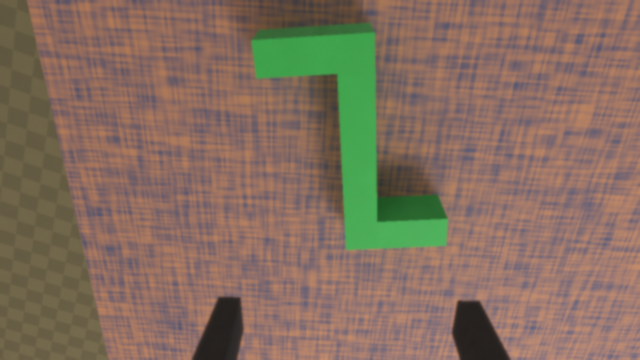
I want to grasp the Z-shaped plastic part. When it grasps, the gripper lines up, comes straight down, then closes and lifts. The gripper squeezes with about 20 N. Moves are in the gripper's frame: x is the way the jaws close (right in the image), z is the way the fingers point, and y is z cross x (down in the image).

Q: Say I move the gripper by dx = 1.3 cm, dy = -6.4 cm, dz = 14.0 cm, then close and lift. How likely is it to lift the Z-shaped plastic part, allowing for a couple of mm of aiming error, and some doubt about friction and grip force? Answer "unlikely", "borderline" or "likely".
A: unlikely
